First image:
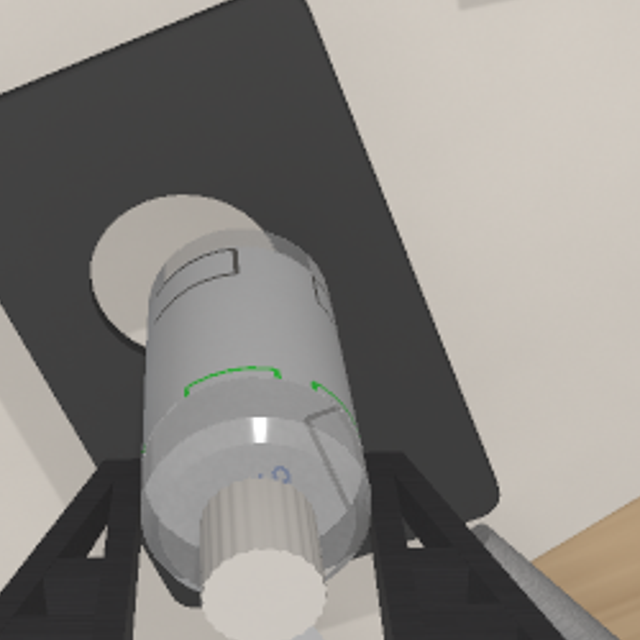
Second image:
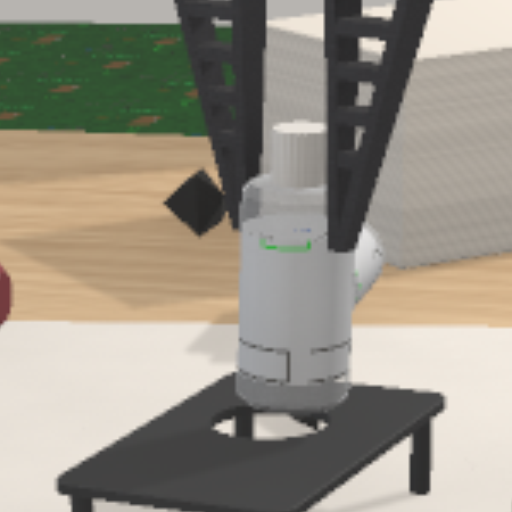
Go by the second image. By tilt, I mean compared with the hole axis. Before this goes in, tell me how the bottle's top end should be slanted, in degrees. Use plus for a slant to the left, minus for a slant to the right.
+1.8°
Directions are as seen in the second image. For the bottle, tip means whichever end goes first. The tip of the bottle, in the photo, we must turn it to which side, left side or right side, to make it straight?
right
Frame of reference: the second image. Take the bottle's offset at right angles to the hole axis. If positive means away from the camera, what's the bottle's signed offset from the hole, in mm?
-5.7 mm
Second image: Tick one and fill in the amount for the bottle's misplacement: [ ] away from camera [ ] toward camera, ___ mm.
Toward camera, 5.7 mm
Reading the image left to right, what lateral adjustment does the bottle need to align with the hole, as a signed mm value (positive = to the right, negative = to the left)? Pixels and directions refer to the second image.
-5.3 mm
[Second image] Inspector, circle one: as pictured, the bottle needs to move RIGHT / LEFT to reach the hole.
Left
